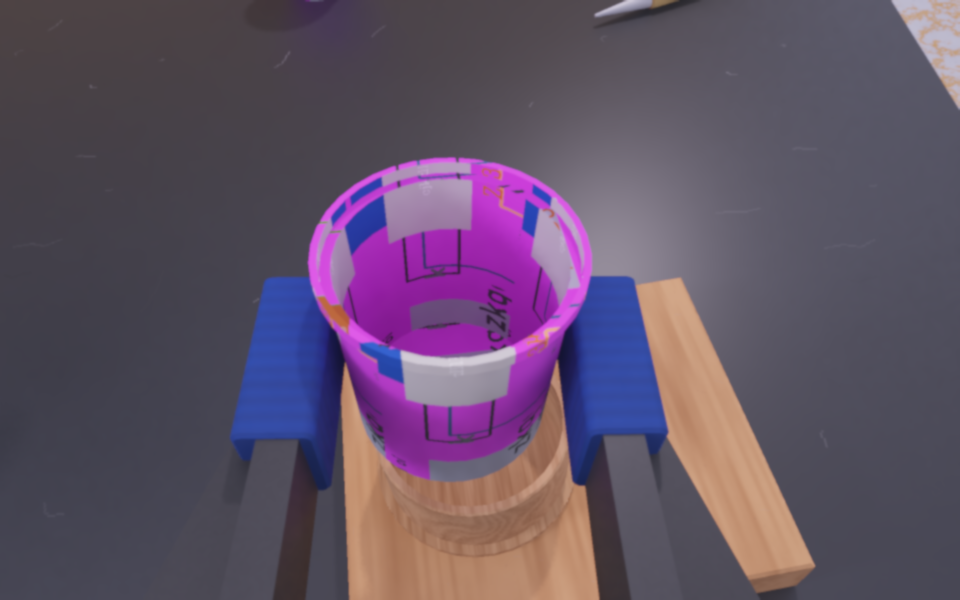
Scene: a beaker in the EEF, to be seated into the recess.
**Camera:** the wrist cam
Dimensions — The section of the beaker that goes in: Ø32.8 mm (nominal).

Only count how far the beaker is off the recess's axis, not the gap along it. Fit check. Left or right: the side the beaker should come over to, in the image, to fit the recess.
Right

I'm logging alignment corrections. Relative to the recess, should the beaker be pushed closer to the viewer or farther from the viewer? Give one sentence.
It should be pushed farther from the viewer.

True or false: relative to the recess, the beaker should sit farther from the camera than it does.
True

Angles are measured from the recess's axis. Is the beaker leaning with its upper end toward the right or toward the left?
Its upper end is leaning toward the right.

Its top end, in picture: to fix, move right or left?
left

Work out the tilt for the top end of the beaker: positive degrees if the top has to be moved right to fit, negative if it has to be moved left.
-5.2°
